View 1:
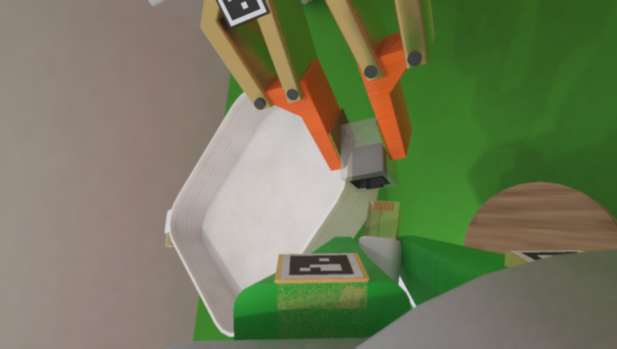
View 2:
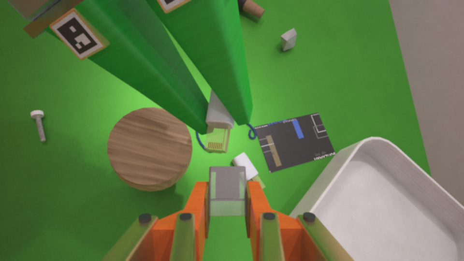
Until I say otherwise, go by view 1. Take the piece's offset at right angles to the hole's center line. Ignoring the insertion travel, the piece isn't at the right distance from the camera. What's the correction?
Move it farther from the camera.
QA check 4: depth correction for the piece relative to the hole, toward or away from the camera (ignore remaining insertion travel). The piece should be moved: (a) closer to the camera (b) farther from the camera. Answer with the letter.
b
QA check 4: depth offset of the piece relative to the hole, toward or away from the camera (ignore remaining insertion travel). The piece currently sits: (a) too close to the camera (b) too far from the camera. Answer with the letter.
a
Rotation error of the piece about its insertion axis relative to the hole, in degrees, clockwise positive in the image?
+11
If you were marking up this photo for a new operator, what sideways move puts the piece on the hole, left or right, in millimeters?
Left, 6 mm
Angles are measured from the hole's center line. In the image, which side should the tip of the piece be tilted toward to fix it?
Left
